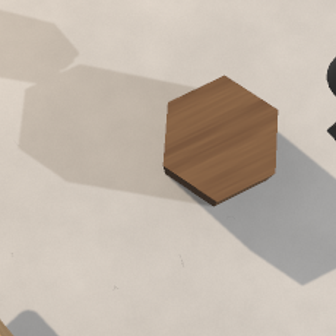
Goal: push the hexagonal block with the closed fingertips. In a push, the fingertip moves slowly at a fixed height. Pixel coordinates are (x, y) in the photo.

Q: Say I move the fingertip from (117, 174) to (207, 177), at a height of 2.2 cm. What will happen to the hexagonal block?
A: It slides, and turns counterclockwise by about 40° (seen from above).
